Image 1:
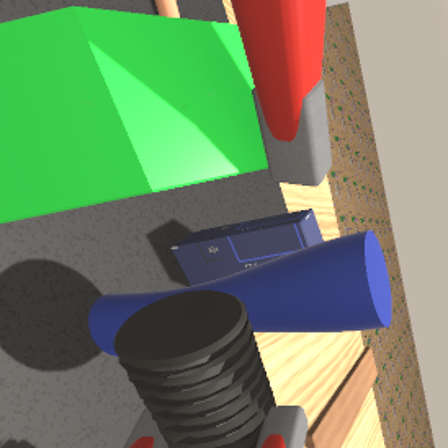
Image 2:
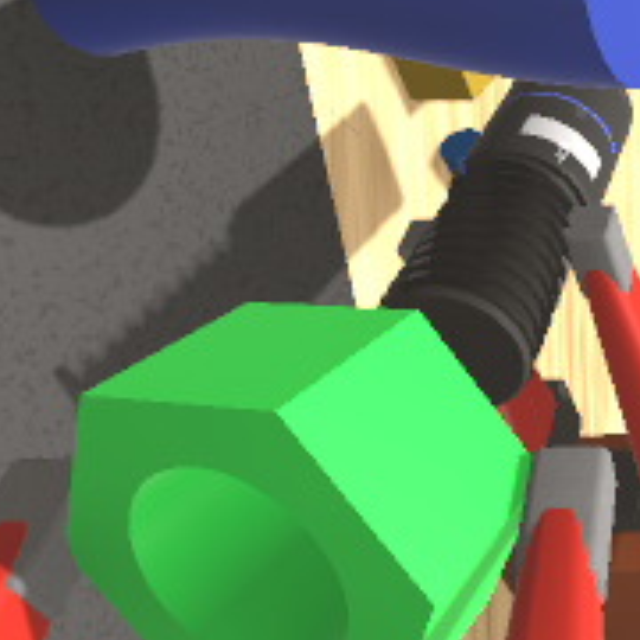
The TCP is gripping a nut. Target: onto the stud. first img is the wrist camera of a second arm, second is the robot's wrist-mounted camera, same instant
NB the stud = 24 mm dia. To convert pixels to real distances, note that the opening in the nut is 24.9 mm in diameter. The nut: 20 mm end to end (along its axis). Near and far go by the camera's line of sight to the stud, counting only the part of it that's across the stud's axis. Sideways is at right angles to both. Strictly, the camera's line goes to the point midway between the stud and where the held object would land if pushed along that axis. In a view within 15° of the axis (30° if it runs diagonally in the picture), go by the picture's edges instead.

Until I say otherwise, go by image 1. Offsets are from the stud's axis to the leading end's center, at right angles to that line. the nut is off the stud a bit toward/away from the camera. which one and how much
away, 4.2 mm
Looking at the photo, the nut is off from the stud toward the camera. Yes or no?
No
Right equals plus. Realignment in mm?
-4.6 mm
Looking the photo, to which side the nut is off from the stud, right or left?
Right
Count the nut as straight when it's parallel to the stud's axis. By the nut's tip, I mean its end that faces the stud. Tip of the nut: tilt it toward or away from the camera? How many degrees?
Away, 17°
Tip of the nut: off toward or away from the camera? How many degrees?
Toward, 17°
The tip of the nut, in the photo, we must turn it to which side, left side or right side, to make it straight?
left
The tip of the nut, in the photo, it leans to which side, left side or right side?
right
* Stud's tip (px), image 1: [181, 321]
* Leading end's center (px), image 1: [160, 190]
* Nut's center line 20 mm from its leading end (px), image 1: [105, 59]
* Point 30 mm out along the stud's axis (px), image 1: [115, 165]
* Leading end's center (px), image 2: [373, 455]
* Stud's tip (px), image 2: [447, 356]
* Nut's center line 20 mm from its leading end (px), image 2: [239, 574]
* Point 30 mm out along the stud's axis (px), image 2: [358, 533]
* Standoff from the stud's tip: 23.9 mm
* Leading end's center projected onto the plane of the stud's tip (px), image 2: [443, 323]
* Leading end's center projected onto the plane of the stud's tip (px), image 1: [202, 303]
